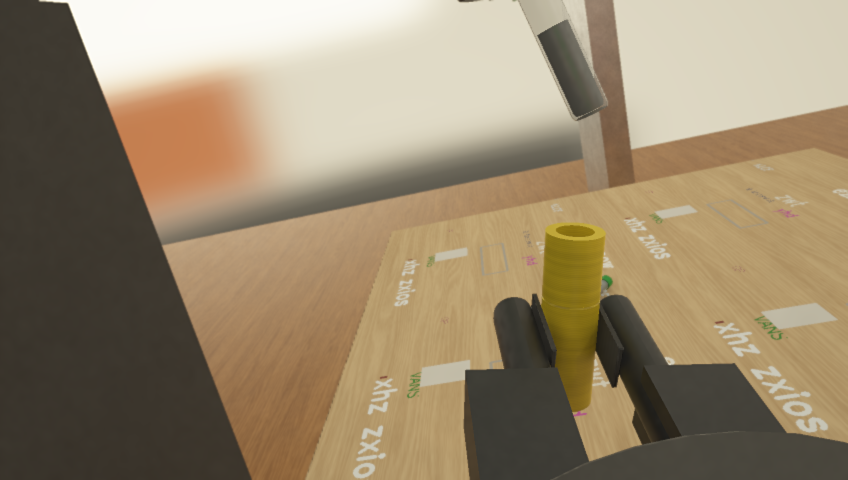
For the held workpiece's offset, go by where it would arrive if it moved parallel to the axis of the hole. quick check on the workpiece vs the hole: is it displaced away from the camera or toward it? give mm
toward the camera, 2.6 mm

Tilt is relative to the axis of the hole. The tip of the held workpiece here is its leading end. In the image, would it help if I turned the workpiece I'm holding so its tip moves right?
No

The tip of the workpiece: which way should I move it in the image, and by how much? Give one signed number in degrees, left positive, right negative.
27°

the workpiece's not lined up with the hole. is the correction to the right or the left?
to the left

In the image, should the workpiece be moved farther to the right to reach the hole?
No
